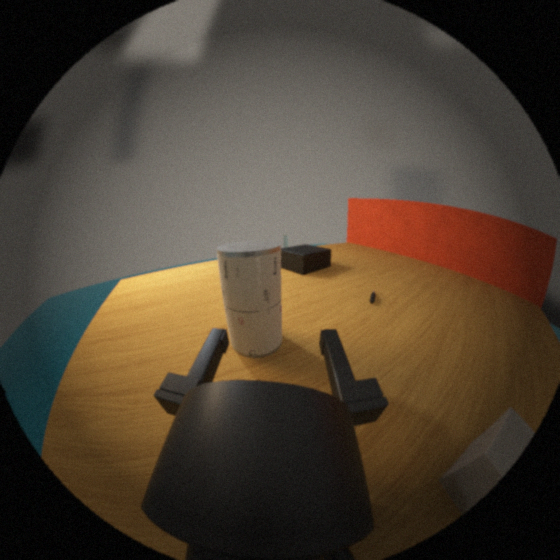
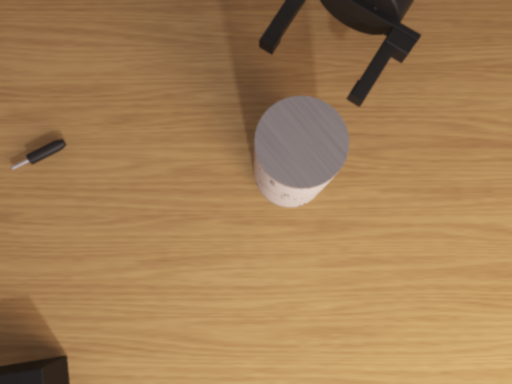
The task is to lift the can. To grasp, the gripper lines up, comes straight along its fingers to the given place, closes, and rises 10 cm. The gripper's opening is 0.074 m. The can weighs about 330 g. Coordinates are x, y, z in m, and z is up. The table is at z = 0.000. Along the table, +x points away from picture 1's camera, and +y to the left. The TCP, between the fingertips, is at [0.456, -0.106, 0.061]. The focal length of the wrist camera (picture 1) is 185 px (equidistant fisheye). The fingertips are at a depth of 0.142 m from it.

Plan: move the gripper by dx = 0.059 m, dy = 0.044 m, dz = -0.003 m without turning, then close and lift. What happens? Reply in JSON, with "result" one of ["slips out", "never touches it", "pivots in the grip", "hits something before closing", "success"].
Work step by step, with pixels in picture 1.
Open fingertips: [204, 304] and [268, 306]
Their height above the table: 0.058 m
Way in: a finger hits the can at [267, 306].
Answer: {"result": "hits something before closing"}

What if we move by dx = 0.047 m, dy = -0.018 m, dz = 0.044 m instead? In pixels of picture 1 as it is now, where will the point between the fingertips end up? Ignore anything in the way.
[292, 266]

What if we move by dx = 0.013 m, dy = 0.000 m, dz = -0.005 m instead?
[273, 333]
